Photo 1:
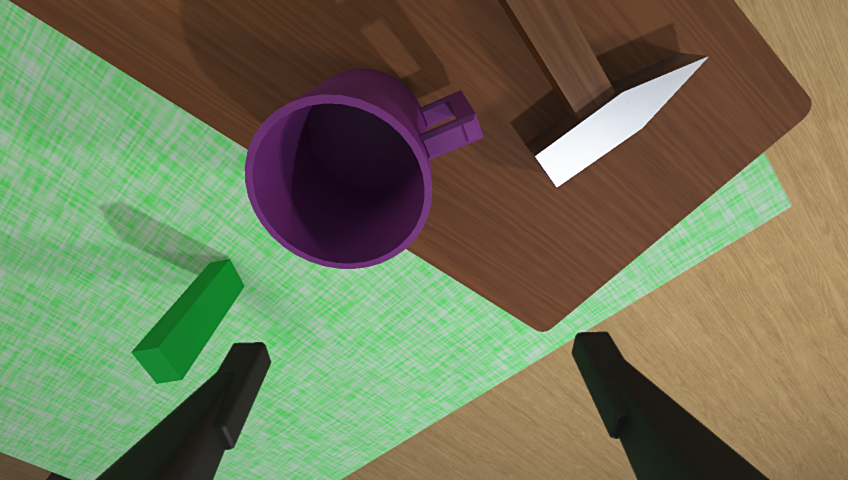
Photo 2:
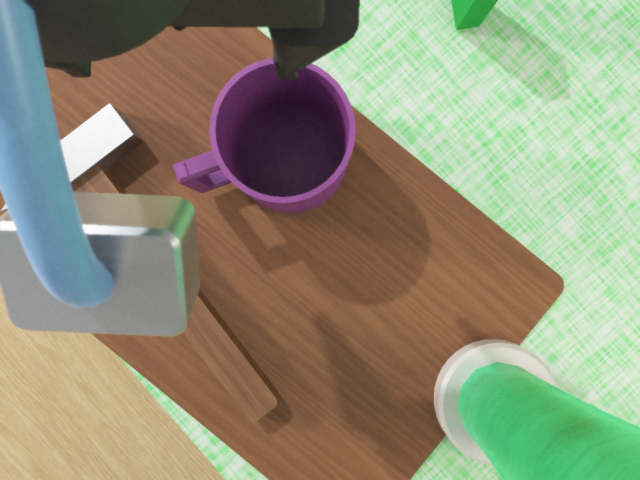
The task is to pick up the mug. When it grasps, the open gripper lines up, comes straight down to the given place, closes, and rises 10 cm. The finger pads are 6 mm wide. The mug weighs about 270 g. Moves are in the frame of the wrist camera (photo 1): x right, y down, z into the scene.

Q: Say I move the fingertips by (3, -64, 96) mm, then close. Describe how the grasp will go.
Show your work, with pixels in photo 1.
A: Open fingertips: (349, 174) and (504, 169)
Their height above the table: 80 mm
Way in: clear.
The fingers overlap it by 24 mm from their tips.
Width at the pads: 3 mm
Once gripped, the pads press on it about 5° from head-on.
Weight: about 270 g
Center of mass: (366, 150), 35 mm horizontally from the middle of where it's gripped
The pads can hold that.
Answer: It's held firmly, and lifts cleanly.
